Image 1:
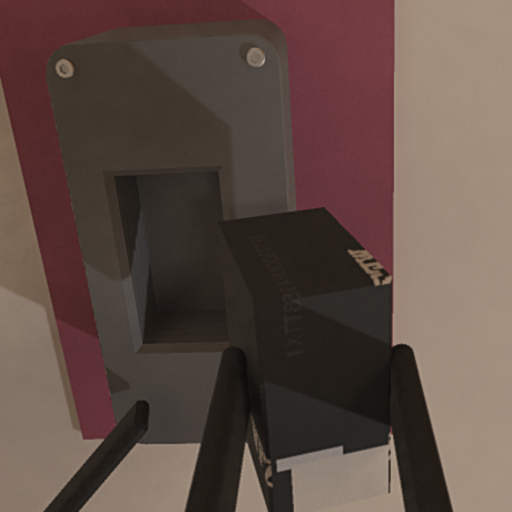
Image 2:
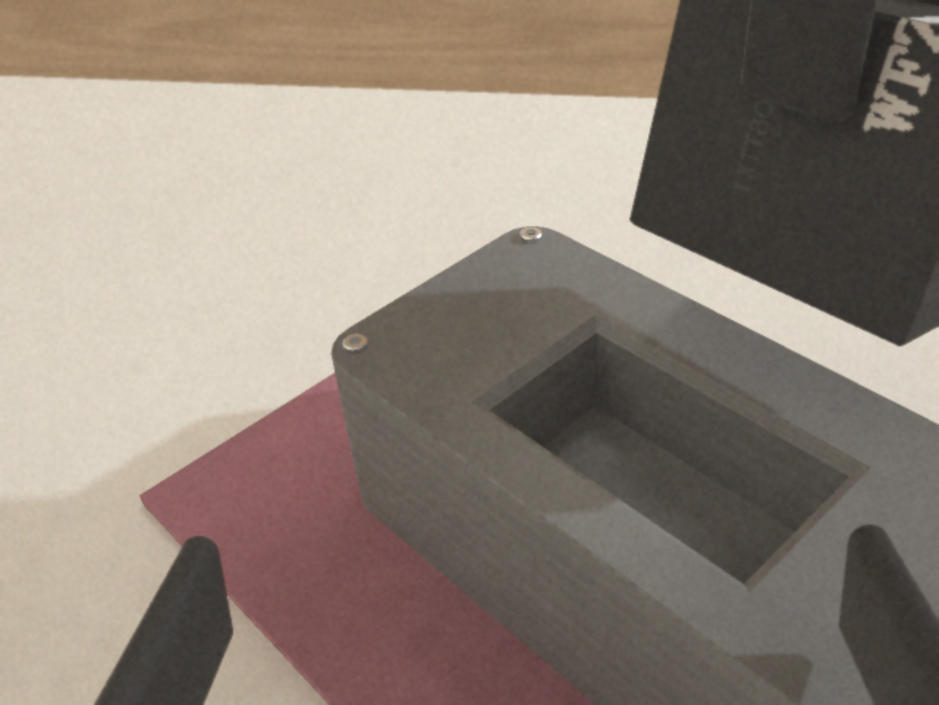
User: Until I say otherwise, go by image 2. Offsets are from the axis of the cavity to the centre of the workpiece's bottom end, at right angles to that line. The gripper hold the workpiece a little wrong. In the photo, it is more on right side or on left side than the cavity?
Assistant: Right side
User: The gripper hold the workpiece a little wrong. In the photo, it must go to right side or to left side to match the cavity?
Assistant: Left side
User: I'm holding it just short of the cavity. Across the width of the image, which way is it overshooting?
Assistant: To the right.
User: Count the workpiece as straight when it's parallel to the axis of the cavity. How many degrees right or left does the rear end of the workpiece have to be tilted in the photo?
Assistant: 8° left.
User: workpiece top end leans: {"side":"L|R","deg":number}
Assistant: {"side":"R","deg":8}
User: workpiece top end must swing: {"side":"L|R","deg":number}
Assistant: {"side":"L","deg":8}
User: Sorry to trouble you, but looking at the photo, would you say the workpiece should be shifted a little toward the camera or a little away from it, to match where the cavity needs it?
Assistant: toward
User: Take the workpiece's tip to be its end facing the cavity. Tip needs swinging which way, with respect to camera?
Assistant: Away from the camera.
